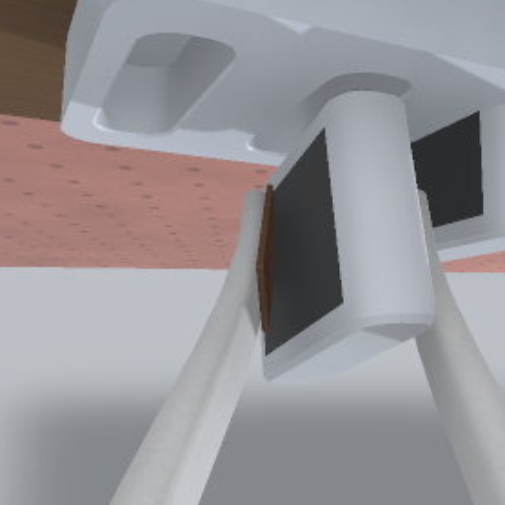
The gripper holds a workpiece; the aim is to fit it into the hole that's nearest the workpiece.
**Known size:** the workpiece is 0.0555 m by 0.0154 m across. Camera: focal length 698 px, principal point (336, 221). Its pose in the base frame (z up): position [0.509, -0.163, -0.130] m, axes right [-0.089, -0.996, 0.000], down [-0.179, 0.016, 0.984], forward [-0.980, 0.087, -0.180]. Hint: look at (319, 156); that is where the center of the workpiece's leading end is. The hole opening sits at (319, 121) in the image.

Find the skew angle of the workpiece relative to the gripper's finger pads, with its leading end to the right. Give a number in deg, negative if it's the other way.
-6
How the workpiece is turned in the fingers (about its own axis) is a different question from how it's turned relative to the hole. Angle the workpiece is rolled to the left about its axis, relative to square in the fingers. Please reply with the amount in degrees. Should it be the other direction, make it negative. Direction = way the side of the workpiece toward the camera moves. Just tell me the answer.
-24
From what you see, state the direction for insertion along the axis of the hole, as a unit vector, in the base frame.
[0.00, 0.00, -1.00]
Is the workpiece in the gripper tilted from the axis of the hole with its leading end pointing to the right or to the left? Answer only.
Left
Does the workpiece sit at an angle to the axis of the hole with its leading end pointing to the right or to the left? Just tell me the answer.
Left
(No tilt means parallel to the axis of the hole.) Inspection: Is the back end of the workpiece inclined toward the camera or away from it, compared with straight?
The back end is inclined 12° toward the camera.
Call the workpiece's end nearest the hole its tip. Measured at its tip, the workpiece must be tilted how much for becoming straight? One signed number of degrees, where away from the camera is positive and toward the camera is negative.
-12°
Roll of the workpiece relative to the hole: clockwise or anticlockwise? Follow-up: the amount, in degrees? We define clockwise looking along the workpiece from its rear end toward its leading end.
Anticlockwise, 3°
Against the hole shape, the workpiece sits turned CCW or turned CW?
CCW
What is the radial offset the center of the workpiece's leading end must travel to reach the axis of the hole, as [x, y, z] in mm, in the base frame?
[0.2, -0.1, 0.0]
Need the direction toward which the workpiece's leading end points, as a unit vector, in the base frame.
[-0.19, 0.12, -0.97]
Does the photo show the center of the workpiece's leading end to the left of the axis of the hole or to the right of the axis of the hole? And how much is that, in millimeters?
Left, 0.1 mm
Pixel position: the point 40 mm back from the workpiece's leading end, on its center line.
(338, 342)
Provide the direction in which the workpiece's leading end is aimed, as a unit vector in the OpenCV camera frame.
[-0.10, -0.92, 0.37]
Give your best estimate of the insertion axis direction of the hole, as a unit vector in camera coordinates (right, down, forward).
[0.00, -0.98, 0.18]
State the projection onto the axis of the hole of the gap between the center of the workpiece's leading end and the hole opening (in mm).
7.7 mm
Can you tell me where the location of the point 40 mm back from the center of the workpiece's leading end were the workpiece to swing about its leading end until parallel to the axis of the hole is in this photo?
(318, 348)
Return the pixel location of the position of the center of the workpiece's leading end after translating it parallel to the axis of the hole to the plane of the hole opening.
(319, 122)
